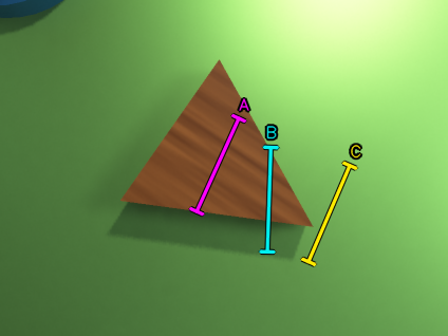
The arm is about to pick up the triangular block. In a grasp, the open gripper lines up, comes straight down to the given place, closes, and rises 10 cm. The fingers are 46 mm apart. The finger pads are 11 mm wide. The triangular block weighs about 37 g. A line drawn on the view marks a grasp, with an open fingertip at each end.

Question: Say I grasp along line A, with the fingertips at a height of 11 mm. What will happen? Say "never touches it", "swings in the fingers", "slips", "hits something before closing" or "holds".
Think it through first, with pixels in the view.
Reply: Open fingertips: (196, 211) and (238, 118)
Way in: a finger hits the triangular block at (236, 91).
Answer: hits something before closing
